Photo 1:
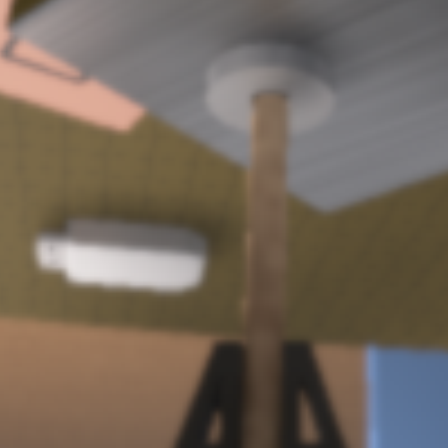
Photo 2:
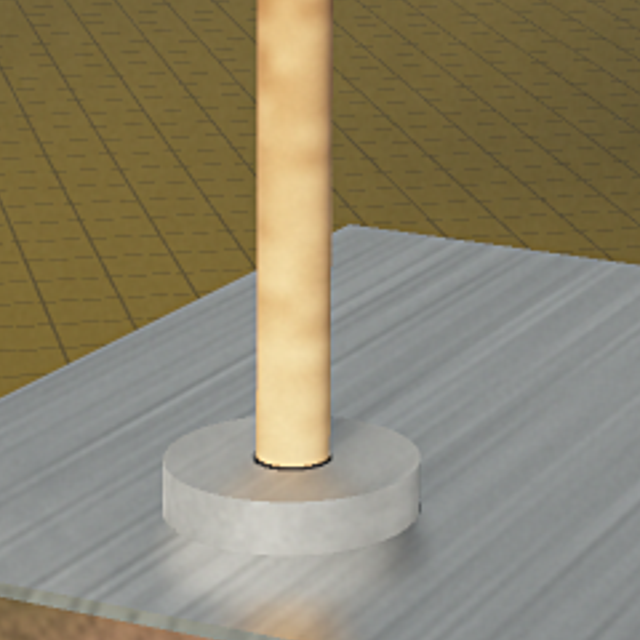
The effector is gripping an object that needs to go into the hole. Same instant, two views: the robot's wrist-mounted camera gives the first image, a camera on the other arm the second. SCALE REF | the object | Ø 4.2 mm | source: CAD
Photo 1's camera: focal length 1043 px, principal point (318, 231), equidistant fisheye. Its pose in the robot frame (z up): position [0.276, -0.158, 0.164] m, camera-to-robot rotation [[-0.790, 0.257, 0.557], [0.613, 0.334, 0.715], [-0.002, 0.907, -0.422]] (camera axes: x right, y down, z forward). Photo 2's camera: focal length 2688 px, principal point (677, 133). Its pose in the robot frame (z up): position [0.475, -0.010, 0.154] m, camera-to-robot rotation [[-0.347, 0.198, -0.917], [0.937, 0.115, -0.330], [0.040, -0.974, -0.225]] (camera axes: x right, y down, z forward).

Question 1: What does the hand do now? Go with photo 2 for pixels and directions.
It's lined up and straight, so slide it straight in.
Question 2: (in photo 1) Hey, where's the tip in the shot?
(270, 103)
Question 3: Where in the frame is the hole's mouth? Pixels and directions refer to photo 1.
(270, 102)
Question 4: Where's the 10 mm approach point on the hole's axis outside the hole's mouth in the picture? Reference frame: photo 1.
(268, 178)
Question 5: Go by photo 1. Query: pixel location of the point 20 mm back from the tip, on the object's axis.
(266, 261)
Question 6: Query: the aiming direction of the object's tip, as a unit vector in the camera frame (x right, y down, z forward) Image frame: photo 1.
[0.00, -0.90, 0.43]
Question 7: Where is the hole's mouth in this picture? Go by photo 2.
(292, 456)
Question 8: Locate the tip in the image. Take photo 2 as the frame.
(293, 454)
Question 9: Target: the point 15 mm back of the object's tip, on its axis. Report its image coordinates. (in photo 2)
(294, 204)
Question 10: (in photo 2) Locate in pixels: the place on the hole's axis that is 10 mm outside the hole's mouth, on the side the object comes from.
(293, 291)
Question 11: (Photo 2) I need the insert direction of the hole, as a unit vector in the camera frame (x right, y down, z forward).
[-0.04, 0.97, 0.23]
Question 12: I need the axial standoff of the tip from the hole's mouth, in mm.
0
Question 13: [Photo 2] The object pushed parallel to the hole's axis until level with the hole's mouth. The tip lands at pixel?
(293, 456)
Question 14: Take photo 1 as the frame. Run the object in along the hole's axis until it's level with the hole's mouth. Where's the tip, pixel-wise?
(270, 102)
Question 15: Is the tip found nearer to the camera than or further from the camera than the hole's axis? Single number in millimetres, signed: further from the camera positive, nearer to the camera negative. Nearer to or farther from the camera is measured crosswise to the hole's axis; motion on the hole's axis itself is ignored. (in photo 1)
0
